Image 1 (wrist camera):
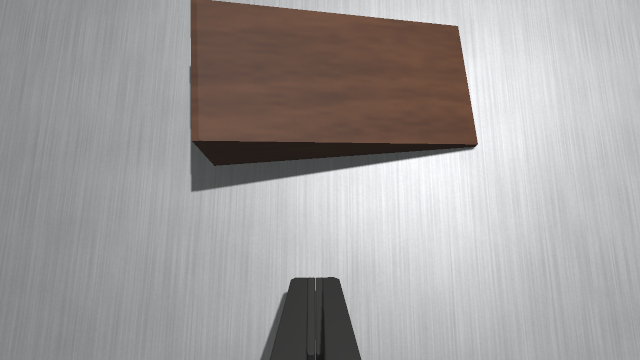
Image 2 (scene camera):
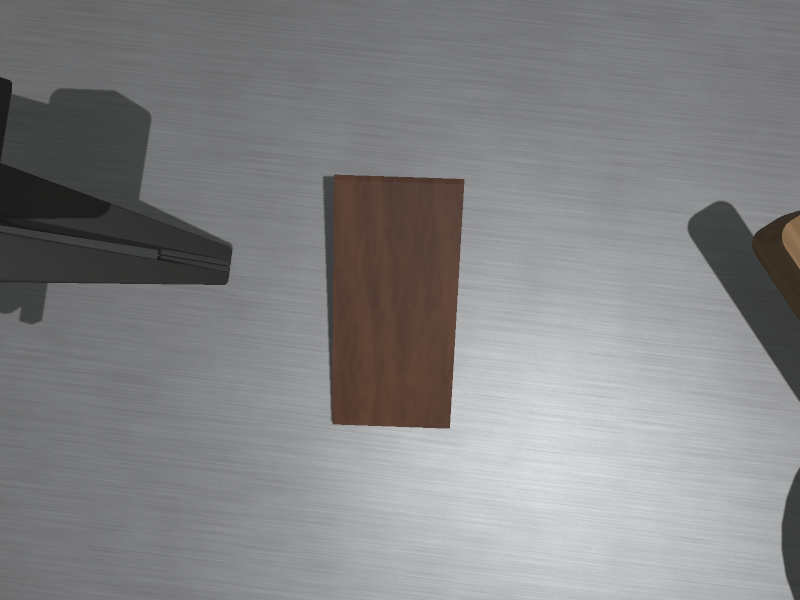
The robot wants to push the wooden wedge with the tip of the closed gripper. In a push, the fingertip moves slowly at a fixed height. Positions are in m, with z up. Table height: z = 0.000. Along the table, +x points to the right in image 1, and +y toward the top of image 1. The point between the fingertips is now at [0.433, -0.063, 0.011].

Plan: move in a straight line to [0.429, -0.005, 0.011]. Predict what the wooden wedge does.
It slides along with almost no turn.

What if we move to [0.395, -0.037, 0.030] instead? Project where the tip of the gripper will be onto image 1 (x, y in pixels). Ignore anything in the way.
[180, 183]
